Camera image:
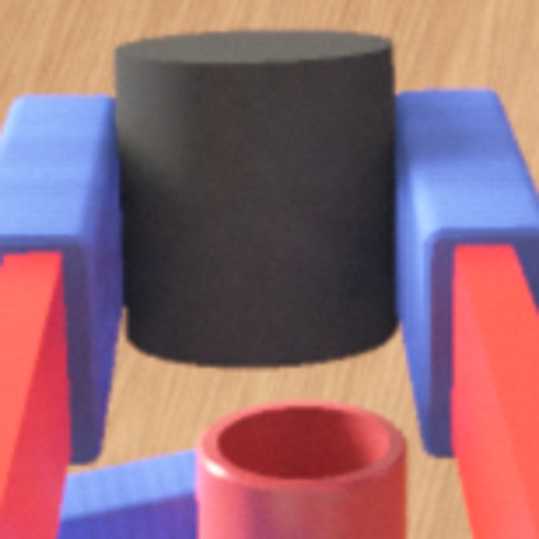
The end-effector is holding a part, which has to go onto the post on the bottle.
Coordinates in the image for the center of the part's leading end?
[261, 333]
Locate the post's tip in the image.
[302, 441]
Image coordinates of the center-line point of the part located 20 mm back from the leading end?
[255, 88]
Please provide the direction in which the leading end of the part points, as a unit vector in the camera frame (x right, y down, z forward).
[0.03, 0.98, 0.18]
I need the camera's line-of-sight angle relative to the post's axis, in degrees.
65 degrees
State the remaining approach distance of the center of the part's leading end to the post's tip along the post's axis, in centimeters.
0.83 cm
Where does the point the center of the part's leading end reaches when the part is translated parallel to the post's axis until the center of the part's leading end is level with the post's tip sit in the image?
[263, 427]
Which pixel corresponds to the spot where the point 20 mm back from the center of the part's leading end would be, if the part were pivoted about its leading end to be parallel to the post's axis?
[258, 95]
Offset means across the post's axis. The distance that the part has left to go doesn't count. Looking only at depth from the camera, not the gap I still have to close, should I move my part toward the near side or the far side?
Toward the near side.
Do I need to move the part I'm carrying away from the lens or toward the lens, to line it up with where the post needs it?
I need to move it toward the lens.
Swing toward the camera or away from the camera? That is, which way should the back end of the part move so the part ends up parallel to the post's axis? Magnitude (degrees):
Toward, 8 degrees
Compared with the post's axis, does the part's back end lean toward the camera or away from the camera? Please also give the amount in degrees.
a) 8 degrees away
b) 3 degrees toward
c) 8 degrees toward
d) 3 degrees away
a
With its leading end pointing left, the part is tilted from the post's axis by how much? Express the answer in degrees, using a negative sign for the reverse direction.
-1
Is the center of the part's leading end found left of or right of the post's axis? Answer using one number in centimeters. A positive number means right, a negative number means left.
-0.32
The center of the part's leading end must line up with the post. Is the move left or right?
Right
